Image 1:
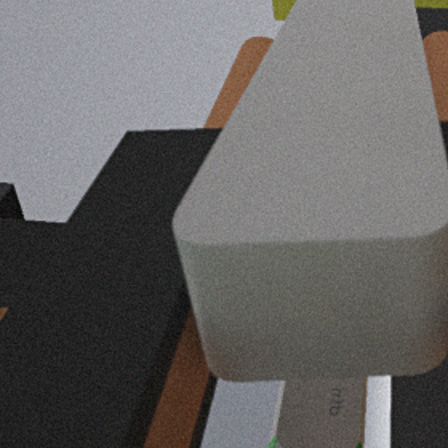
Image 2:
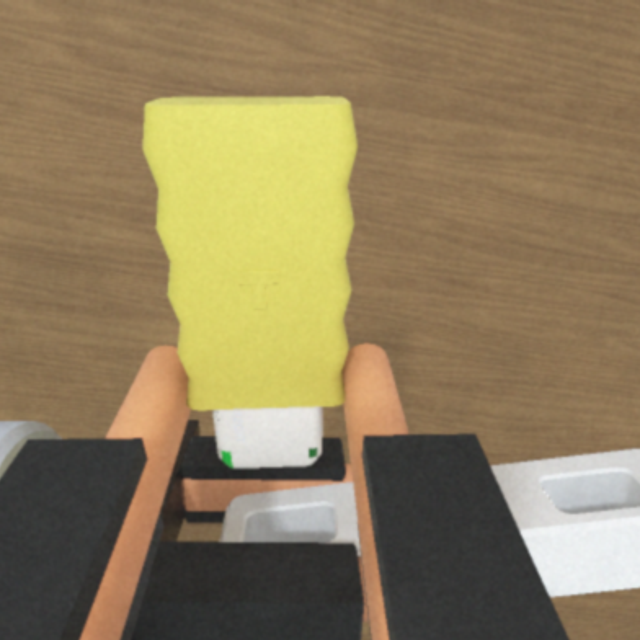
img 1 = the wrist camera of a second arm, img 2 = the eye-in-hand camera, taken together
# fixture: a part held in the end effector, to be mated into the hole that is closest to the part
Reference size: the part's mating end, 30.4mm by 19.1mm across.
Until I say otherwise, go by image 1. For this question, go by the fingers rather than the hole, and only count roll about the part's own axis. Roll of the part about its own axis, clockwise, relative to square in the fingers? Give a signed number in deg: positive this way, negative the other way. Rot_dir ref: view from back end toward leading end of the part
-2
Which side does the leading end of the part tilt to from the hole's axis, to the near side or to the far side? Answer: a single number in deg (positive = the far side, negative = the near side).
-9
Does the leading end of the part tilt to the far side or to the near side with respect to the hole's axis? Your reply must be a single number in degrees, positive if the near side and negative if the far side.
+9
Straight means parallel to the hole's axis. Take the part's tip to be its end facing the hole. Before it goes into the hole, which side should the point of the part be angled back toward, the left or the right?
It should be angled back toward the left.
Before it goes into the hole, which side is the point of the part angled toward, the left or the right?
It's angled toward the right.
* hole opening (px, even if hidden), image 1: (325, 264)
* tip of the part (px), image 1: (325, 379)
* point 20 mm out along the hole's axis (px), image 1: (332, 337)
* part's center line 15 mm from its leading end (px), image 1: (320, 414)
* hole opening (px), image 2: (289, 524)
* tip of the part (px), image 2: (271, 448)
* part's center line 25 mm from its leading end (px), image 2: (267, 380)
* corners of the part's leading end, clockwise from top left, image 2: (230, 433), (312, 430), (315, 465), (225, 468)
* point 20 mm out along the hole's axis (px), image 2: (280, 475)
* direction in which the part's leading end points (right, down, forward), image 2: [0.00, 0.83, 0.56]
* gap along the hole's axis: 31.8 mm
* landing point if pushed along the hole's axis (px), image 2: (286, 529)
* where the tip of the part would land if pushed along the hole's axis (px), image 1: (312, 267)
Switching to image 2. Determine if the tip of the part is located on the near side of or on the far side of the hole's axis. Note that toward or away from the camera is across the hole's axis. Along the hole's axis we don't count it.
near side
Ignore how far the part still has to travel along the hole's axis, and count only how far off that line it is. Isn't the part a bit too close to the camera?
Yes
